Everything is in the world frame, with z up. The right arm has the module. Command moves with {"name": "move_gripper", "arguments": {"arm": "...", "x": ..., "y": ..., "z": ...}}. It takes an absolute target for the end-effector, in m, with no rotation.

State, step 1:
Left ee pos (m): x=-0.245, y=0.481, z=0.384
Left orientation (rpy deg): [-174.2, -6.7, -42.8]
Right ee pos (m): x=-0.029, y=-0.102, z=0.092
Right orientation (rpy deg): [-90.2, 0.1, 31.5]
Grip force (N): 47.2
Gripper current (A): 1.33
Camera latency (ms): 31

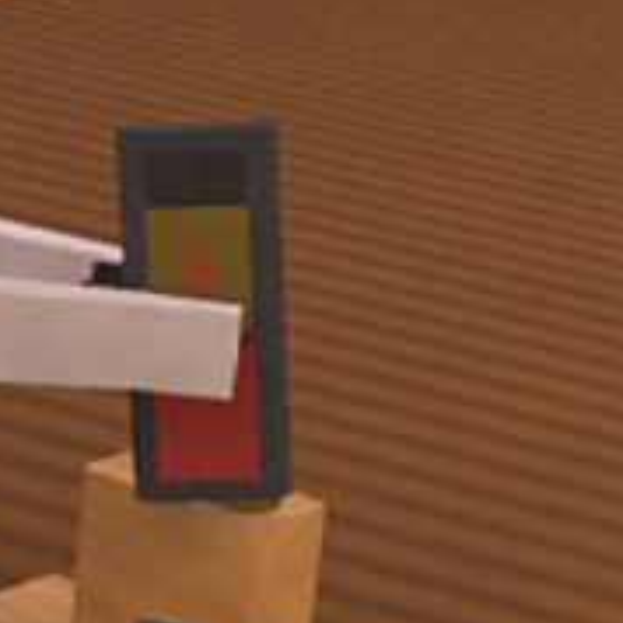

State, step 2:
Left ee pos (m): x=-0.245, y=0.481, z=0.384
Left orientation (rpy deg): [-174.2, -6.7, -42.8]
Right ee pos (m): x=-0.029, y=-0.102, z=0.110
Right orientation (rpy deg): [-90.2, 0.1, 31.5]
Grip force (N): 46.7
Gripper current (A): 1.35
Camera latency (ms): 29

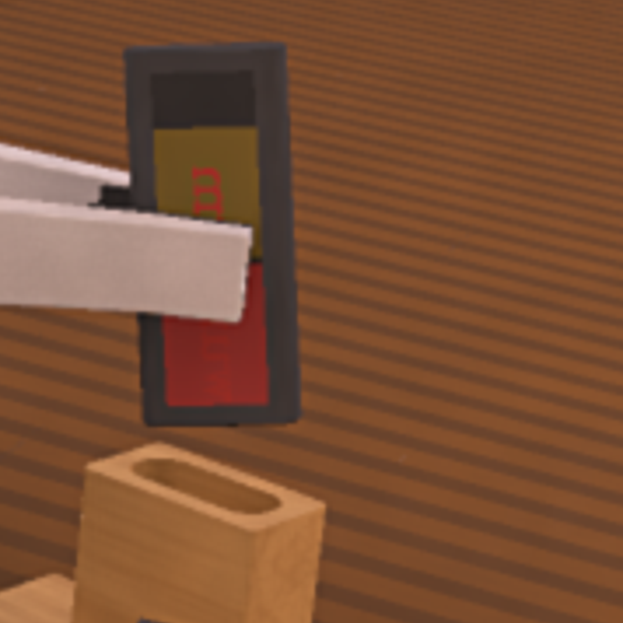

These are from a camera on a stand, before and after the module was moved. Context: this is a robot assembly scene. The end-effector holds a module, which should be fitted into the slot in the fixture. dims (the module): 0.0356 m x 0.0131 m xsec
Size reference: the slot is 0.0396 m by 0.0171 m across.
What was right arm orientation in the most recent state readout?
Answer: [-90.2, 0.1, 31.5]
